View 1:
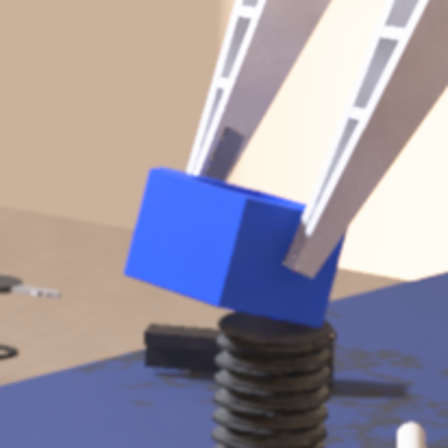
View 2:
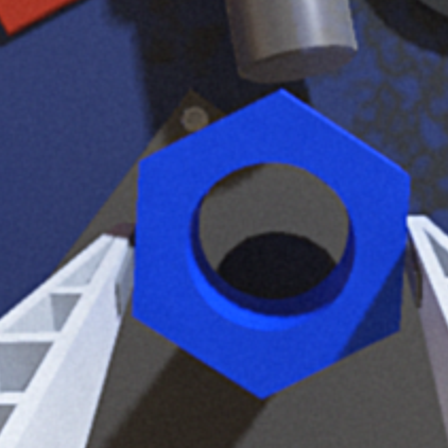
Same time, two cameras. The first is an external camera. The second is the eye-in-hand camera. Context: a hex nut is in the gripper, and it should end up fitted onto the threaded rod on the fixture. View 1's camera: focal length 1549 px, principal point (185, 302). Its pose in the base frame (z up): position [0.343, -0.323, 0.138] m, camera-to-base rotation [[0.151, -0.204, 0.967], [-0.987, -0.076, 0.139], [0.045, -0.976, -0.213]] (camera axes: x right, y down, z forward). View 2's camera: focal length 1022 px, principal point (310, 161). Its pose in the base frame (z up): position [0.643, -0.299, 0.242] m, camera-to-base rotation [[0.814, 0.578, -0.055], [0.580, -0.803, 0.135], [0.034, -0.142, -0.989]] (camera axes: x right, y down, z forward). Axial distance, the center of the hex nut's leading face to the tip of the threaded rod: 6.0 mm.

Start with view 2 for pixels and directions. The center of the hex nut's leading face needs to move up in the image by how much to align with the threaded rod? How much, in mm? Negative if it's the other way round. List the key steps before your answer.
Bottom at (273, 226), threaded rod at (277, 300)
Gap along the axis ≈ 6.0 mm
Pushed straight on, it lands at (273, 228)
Its miss has a component of 71.4 px up in the image
Scale that way ≈ 6.0 px/mm
Offset = 71.4 / 6.0 = 11.9 mm
=> -11.9
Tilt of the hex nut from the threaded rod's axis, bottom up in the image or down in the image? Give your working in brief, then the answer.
Bottom at (273, 226)
20 mm back along its center line: (270, 246)
If it were straight, that would be at (273, 215)
The difference has a component of 31.0 px down in the image
At about 6.99 px/mm, that's 31.0 / 6.99 = 4.4 mm
Its rear end leans asin(4.4 / 20) = 13° that way, so its bottom points up in the image
=> up
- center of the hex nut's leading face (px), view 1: (226, 295)
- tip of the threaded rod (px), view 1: (275, 321)
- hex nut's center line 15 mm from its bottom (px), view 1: (245, 220)
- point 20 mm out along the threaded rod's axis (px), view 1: (281, 221)
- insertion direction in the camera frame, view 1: [-0.04, 0.98, 0.21]
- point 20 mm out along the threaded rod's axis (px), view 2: (277, 299)
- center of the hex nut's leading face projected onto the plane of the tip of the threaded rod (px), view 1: (224, 325)
